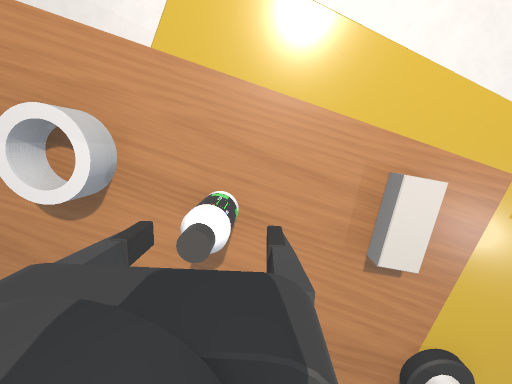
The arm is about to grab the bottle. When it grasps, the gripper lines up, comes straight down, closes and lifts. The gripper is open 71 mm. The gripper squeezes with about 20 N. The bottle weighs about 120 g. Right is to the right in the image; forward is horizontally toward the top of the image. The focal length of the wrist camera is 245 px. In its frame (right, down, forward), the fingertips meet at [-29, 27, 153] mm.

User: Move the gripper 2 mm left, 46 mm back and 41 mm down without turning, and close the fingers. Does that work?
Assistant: No

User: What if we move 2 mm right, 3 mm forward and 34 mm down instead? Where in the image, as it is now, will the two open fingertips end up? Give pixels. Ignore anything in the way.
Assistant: [175, 214] and [268, 217]

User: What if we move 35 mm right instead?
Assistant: [209, 234] and [323, 238]
